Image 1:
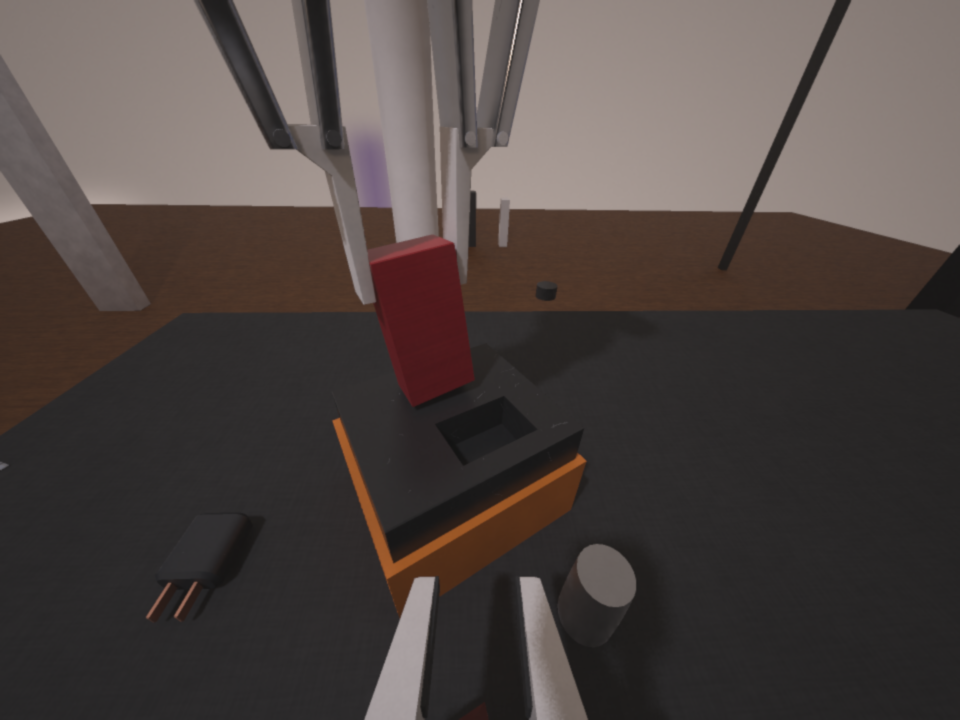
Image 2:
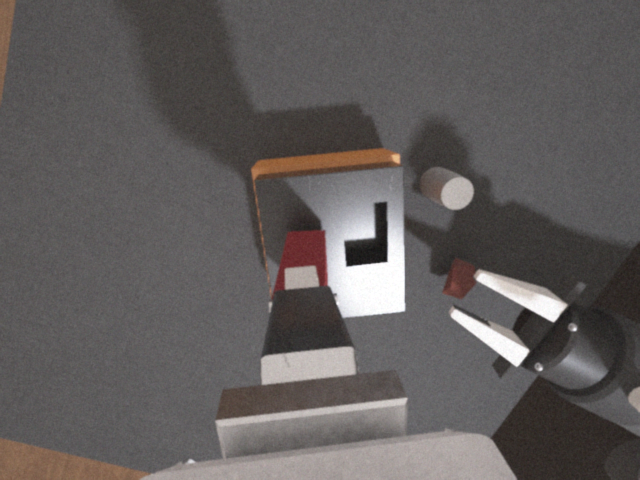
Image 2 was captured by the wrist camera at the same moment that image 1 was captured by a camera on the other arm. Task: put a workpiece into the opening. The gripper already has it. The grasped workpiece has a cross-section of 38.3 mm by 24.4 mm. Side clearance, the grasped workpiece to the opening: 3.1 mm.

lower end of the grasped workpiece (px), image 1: (436, 383)
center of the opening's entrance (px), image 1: (486, 426)
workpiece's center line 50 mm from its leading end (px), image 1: (418, 304)
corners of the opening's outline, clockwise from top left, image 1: (434, 424), (504, 395), (537, 429), (463, 466)
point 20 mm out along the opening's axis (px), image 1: (487, 397)
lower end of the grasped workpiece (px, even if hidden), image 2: (308, 256)
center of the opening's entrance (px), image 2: (365, 235)
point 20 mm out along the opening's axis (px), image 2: (371, 245)
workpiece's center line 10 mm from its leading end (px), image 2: (308, 263)
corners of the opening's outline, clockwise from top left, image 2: (341, 206), (387, 201), (388, 262), (345, 267)
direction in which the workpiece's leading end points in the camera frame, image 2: [0.02, -0.43, 0.90]
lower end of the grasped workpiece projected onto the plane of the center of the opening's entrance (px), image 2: (308, 253)
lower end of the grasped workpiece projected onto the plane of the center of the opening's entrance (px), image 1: (436, 389)

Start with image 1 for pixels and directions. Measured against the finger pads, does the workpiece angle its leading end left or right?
right

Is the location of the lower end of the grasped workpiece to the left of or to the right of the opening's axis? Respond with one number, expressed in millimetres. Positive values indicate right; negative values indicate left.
-26.9

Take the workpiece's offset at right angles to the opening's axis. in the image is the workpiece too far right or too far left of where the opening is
too far left

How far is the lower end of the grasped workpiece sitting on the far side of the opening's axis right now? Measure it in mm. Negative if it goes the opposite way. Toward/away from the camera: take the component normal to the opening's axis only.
31.3

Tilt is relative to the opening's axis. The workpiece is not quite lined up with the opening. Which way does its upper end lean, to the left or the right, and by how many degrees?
To the left, 7°

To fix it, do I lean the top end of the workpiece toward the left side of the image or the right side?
Right side

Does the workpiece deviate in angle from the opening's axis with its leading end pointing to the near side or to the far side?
near side

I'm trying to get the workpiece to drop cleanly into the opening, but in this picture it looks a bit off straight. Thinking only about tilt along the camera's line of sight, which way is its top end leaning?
Away from the camera
